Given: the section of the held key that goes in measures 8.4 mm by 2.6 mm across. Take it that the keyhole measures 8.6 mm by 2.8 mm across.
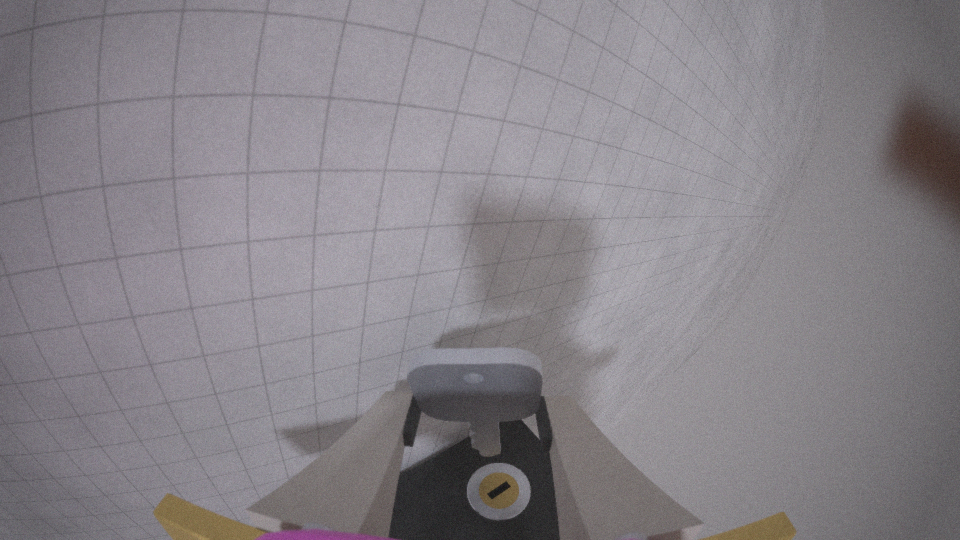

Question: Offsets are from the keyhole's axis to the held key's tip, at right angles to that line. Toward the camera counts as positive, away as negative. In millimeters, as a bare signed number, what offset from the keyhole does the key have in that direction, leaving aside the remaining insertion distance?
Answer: -6.5
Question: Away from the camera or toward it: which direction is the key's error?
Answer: Away from the camera.
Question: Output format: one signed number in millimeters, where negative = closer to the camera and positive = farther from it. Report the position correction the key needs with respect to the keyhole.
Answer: -6.5
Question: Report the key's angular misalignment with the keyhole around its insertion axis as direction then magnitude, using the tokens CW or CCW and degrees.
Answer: CW 37
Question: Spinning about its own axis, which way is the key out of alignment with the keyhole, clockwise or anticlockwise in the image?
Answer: It's out clockwise.
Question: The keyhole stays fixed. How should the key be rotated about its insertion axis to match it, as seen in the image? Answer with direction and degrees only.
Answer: counterclockwise 37 degrees
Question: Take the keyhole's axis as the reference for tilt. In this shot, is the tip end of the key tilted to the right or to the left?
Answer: It's tilted to the right.
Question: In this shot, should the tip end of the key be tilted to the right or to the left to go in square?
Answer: It should be tilted to the left.
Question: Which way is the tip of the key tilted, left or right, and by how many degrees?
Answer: Right, 4 degrees
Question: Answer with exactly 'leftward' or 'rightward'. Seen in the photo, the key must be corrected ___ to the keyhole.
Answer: rightward
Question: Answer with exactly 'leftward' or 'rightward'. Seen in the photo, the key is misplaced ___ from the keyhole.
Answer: leftward
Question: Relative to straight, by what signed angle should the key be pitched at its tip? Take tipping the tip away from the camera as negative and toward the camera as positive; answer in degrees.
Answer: +4°
